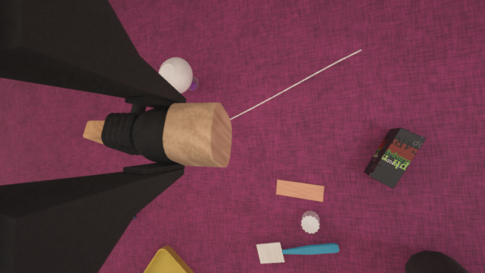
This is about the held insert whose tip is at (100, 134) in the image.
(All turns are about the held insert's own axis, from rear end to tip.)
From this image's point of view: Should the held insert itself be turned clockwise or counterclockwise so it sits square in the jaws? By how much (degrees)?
counterclockwise, 17 deg
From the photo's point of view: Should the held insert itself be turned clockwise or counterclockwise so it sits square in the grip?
counterclockwise
